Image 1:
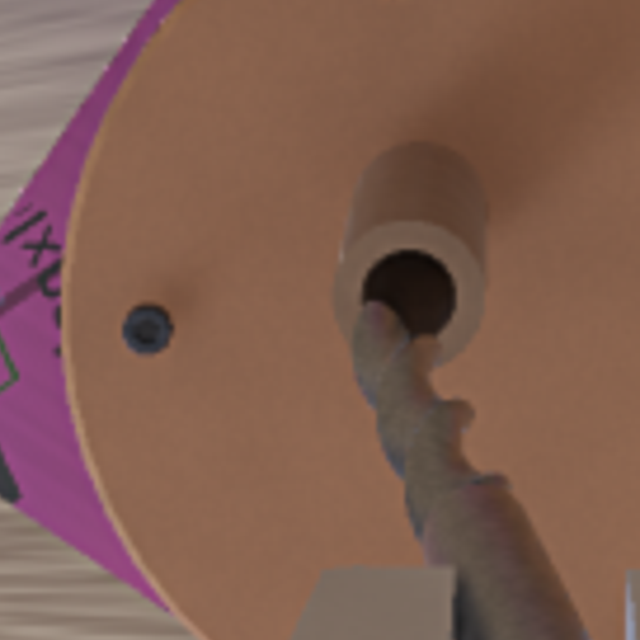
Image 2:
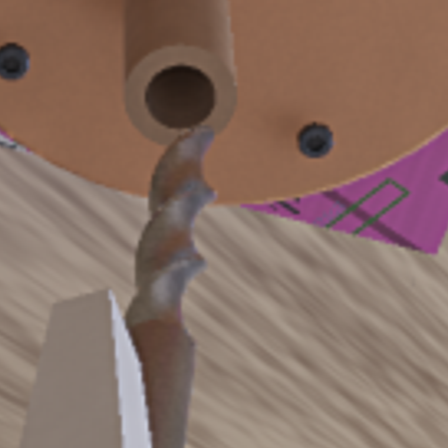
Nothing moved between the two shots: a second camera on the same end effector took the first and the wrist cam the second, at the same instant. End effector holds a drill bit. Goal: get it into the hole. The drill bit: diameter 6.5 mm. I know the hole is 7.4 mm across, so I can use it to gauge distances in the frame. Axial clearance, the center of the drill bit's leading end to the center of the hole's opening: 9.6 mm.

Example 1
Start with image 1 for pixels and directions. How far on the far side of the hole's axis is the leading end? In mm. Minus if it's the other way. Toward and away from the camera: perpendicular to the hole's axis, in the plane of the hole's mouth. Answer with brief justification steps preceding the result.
Image 1: leading end at (389, 339), hole at (408, 297)
Image 2: leading end at (190, 149), hole at (180, 97)
Let g be the gap along the axis, d the offset away from image 1's camera, and s the offset to the right in image 1
s ≈ -1.0 mm
In image 1 it looks 3.2 mm out along the axis: 0.27 g + 0.96 d + 0.01 s = 3.2
In image 2 it looks 5.2 mm out along the axis: 0.45 g - 0.11 d - 0.89 s = 5.2
Solving: g = 9.7 mm, d = 0.6 mm
Final answer: 0.6

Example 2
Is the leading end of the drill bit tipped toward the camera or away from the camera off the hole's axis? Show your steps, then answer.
Leading end at (389, 339)
50 mm back along its center line: (485, 558)
If it were straight, that would be at (351, 600)
The difference has a component of 55.4 px toward the camera
At about 17.58 px/mm, that's 55.4 / 17.58 = 3.2 mm
Its back end leans asin(3.2 / 50) = 4° that way, so its leading end points away from the camera
Final answer: Away
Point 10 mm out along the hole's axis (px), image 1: (403, 335)
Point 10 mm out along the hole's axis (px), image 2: (182, 143)
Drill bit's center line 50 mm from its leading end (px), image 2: (152, 374)
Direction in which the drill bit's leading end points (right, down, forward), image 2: [0.09, -0.49, 0.87]
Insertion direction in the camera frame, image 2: [0.00, -0.60, 0.80]
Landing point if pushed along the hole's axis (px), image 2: (187, 105)
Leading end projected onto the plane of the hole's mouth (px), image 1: (394, 302)
